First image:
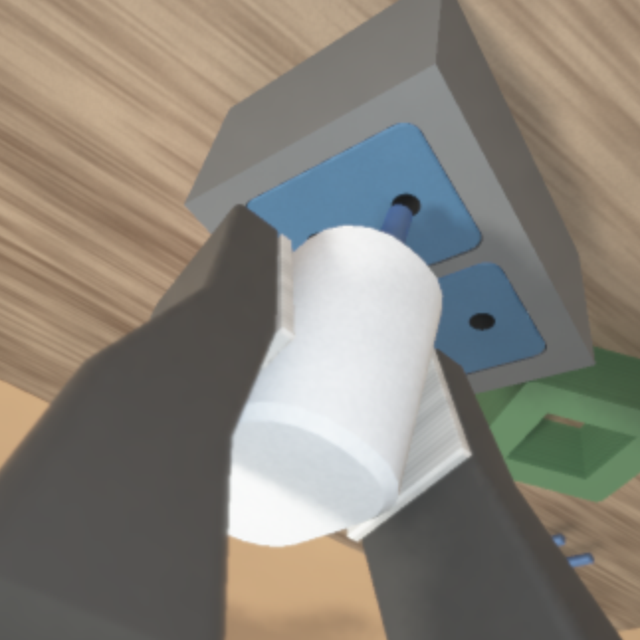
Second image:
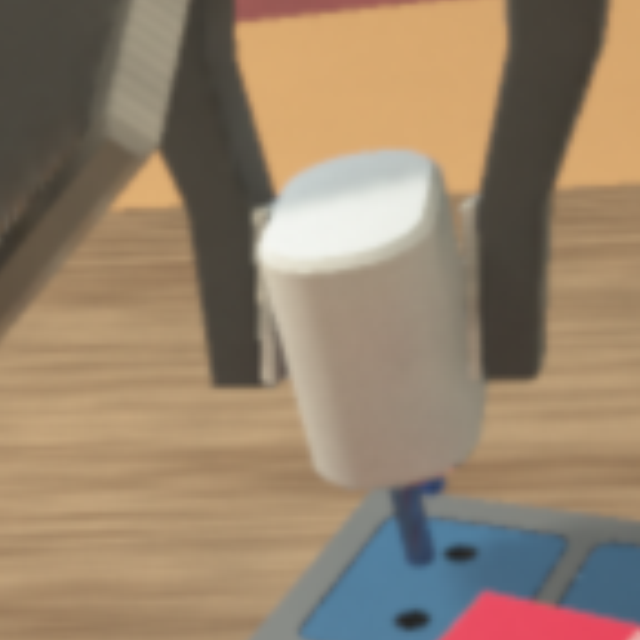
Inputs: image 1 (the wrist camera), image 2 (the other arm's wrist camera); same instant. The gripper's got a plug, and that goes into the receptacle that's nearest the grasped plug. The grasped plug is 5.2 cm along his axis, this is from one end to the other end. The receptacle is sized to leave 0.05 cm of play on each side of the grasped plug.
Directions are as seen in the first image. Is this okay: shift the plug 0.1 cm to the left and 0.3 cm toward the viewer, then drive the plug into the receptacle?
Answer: Not yet. That move goes the wrong way. Tilt the plug's back end 7° to the right and 2° away from the viewer, pivoting on its tip. Twist it 16° clockwise, as seen from its back end. Move the plug 0.1 cm to the left and 0.3 cm away from the viewer. Then guide it straight in.
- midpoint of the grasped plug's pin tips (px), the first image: (362, 244)
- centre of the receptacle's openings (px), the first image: (361, 225)
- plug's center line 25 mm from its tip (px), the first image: (323, 341)
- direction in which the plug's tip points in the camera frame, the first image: [0.30, -0.71, 0.64]
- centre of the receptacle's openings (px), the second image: (437, 585)
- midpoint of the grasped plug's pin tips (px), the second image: (427, 524)
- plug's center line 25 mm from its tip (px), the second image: (392, 376)
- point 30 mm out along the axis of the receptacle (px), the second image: (422, 403)
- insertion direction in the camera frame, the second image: [0.06, 0.88, 0.47]
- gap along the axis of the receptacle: 0.9 cm
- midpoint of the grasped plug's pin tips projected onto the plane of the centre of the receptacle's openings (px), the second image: (431, 575)
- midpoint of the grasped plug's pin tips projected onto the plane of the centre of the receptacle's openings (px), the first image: (367, 213)
